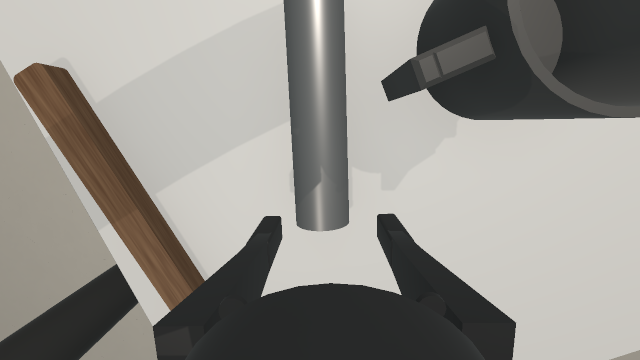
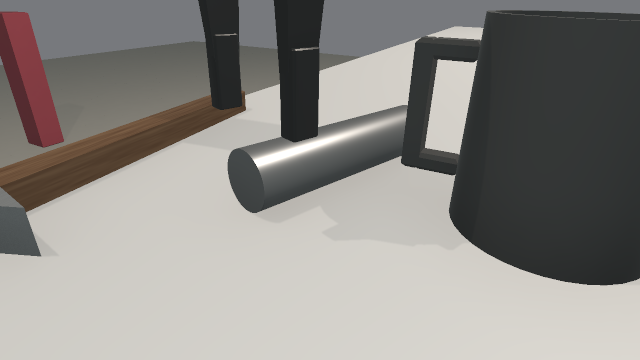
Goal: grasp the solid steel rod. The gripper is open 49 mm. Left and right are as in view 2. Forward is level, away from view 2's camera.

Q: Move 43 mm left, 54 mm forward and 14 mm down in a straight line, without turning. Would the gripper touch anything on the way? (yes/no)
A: no
